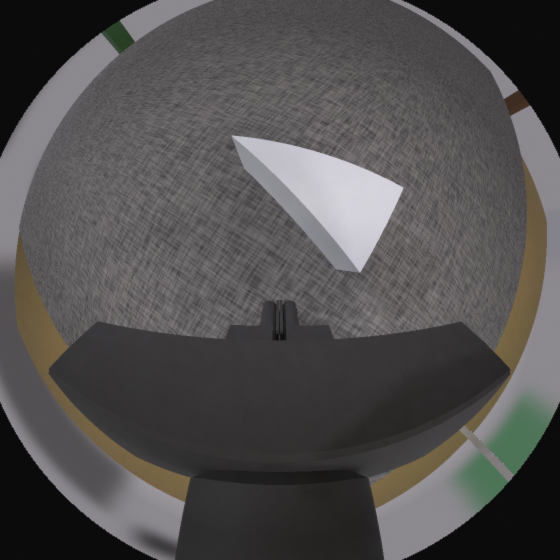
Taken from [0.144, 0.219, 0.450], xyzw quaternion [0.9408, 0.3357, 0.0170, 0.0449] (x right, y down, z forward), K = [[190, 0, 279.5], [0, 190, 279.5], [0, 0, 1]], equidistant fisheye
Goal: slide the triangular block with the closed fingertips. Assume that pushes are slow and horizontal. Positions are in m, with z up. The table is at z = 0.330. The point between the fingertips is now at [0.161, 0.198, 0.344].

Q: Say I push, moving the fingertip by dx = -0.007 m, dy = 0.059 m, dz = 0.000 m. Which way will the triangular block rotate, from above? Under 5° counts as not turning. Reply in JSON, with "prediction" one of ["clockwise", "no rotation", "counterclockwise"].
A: {"prediction": "counterclockwise"}

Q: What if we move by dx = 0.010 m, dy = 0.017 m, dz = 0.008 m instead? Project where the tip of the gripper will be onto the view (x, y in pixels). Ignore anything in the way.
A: [314, 299]
